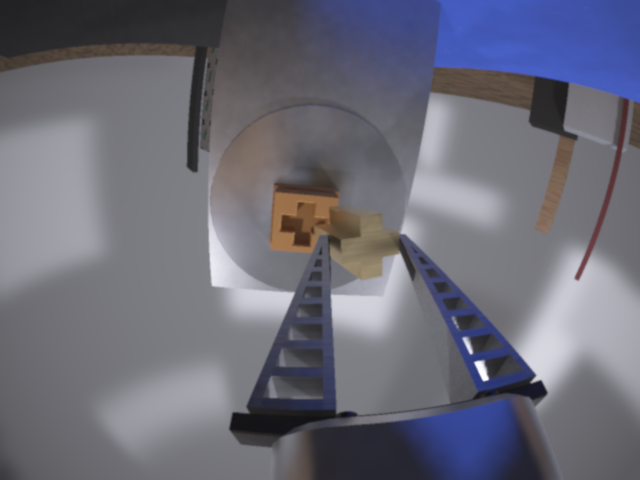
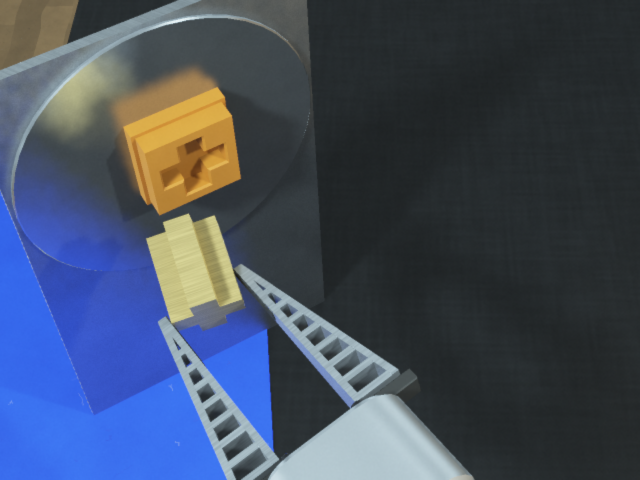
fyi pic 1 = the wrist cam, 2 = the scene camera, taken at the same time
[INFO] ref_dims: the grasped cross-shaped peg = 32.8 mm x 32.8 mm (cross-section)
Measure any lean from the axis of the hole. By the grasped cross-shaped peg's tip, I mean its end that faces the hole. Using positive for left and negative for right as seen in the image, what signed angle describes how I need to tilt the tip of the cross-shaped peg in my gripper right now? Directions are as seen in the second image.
14°
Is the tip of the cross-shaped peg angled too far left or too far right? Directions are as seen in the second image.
Too far right
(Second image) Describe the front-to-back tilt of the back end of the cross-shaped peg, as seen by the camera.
Leaning away from the camera
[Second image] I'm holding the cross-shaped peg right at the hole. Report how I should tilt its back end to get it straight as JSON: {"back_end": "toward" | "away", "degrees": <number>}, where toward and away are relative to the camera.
{"back_end": "toward", "degrees": 11}
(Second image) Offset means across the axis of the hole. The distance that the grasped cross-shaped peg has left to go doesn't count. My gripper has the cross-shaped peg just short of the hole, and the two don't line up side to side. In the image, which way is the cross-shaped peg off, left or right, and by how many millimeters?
Left, 21.7 mm
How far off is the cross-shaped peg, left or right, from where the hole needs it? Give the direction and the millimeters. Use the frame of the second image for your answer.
21.7 mm left
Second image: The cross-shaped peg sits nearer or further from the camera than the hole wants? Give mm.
Further, 2.6 mm.
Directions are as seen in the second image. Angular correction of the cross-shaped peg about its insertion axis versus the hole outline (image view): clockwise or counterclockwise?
clockwise
